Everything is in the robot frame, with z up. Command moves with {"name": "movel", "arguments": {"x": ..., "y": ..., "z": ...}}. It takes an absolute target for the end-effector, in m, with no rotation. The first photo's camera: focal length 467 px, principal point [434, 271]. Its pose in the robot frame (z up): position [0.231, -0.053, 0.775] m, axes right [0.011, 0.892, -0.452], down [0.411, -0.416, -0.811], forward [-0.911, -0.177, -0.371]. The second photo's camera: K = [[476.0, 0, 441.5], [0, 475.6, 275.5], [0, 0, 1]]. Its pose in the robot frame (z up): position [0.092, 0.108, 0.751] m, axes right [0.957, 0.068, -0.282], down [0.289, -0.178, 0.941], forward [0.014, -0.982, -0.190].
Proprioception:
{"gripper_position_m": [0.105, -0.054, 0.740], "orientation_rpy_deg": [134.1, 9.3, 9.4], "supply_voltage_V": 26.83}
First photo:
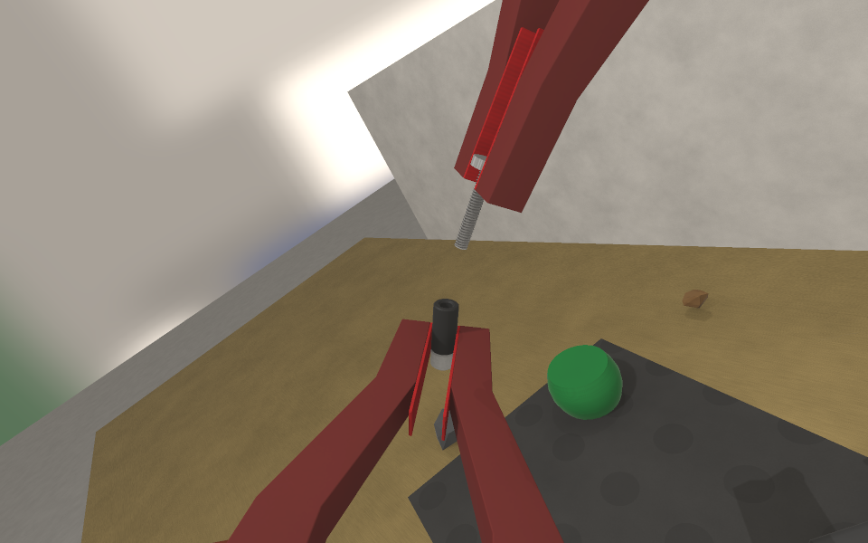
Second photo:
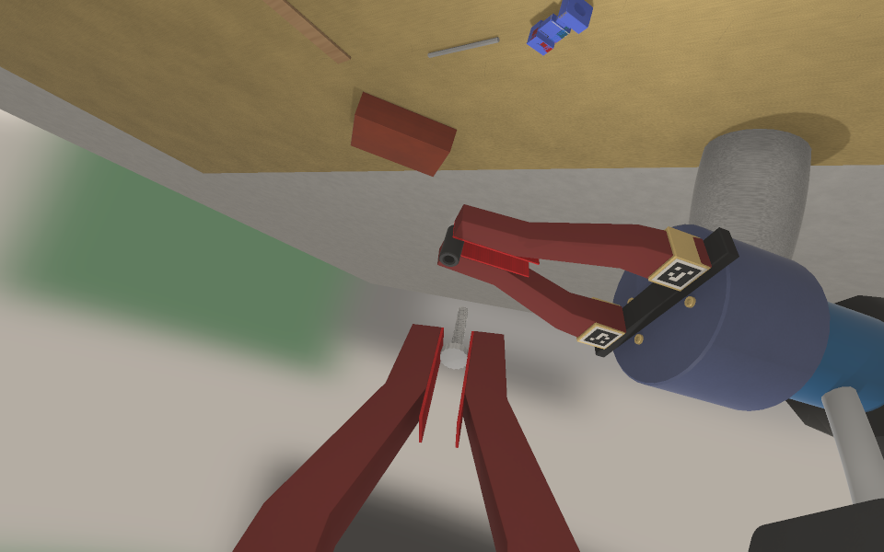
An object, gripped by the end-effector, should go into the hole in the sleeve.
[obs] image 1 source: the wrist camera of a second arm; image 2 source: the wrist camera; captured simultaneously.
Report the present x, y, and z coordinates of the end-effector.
[0.105, -0.054, 0.740]
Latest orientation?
[134.1, 9.3, 9.4]
